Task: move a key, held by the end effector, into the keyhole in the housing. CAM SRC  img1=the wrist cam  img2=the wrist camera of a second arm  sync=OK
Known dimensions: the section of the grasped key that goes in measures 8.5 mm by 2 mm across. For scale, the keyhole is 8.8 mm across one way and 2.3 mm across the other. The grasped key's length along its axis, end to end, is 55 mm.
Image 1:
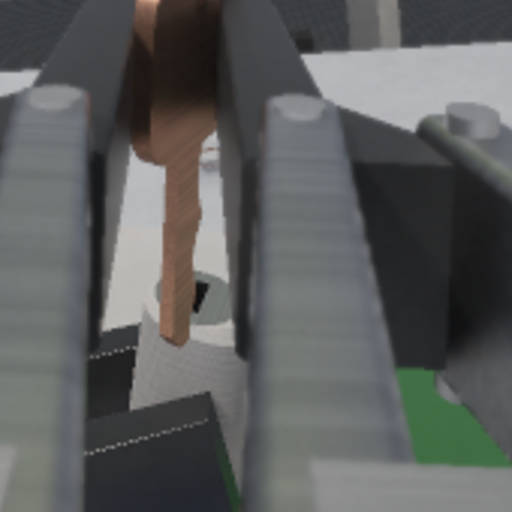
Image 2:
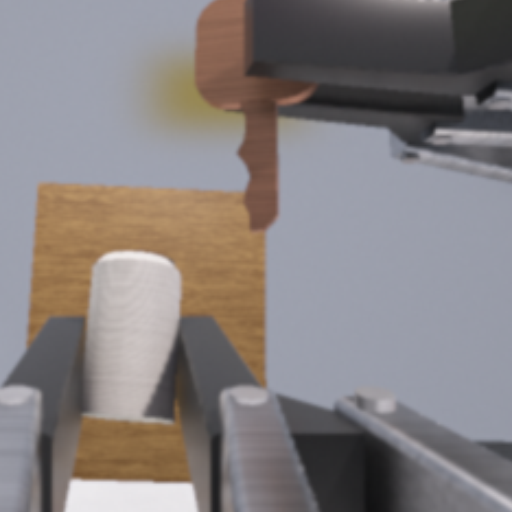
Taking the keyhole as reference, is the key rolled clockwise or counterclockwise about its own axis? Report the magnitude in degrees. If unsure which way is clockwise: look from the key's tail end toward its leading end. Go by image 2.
12 deg clockwise
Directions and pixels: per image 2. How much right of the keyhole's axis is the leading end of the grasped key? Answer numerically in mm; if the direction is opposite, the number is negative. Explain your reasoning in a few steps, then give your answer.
Leading end at [257, 231], keyhole at [138, 262]
Gap along the axis ≈ 7.6 mm
Pushed straight in, it lands at [257, 268]
Its miss has a component of 119.0 px right
Scale that way ≈ 5.12 px/mm
Offset = 119.0 / 5.12 = 23.2 mm
Answer: 23.2
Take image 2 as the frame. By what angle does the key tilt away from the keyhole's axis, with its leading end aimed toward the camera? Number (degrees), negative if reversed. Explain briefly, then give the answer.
Leading end at [257, 231]
30 mm back along its center line: [256, 94]
If it were straight, that would be at [256, 100]
The difference has a component of 7.0 px toward the camera
At about 2.34 px/mm, that's 7.0 / 2.34 = 3.0 mm
Its tail end leans asin(3.0 / 30) = 6° that way, so its leading end points away from the camera
Answer: -6
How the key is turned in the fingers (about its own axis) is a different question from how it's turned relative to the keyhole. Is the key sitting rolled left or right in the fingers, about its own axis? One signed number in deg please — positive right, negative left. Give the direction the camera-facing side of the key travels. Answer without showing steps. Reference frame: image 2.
-26
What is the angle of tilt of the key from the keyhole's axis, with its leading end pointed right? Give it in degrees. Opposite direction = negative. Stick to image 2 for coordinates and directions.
0
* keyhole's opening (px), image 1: [197, 296]
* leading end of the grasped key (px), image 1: [179, 340]
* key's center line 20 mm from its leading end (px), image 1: [184, 199]
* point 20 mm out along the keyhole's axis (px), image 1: [213, 179]
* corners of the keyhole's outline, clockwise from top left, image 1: [197, 280], [210, 284], [197, 313], [184, 309]
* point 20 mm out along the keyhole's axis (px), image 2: [145, 169]
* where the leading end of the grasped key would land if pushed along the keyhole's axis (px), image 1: [171, 393]
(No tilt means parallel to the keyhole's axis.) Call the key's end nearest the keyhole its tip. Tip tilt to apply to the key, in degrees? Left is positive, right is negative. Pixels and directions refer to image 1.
+6°
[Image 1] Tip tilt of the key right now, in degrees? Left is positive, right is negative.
-6°
